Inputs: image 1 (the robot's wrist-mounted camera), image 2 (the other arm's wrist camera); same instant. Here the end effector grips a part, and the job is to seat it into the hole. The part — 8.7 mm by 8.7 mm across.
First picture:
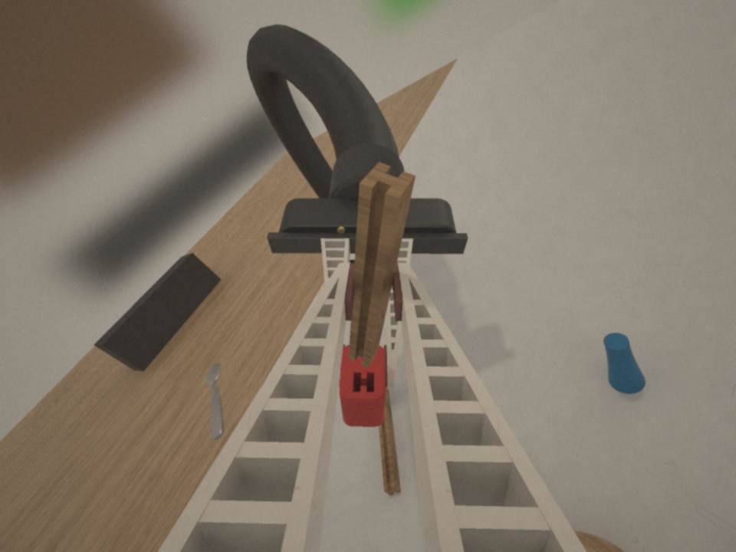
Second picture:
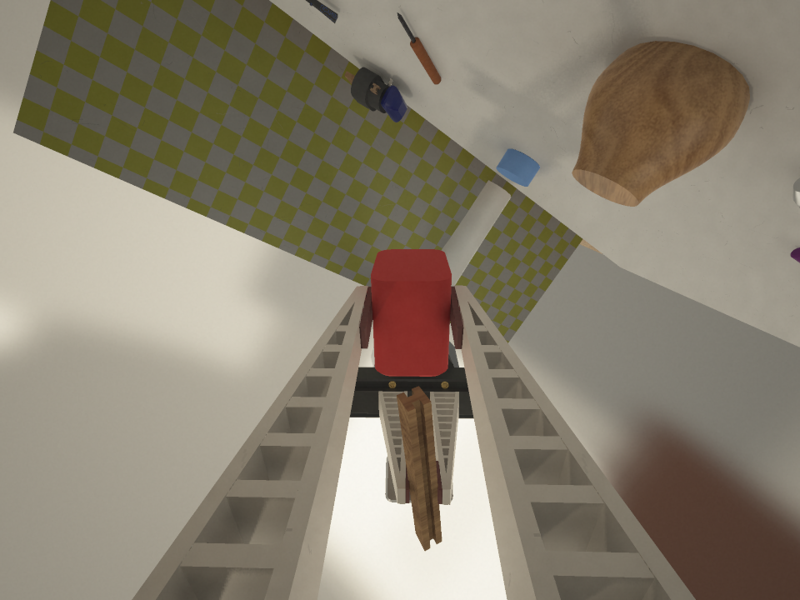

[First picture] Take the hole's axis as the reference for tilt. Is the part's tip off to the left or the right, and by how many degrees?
The left, 4°
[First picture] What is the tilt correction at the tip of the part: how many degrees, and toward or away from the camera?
7° toward the camera
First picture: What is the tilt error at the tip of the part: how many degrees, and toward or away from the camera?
7° away from the camera
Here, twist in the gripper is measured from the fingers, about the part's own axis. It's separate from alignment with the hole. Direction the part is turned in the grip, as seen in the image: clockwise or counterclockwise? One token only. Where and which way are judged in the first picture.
clockwise
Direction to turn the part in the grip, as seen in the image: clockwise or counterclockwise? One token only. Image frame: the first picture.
counterclockwise
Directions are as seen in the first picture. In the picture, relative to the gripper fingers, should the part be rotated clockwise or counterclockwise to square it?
It should be rotated counterclockwise.
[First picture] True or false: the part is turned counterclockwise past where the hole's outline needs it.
False
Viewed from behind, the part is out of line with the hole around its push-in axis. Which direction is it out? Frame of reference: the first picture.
Clockwise
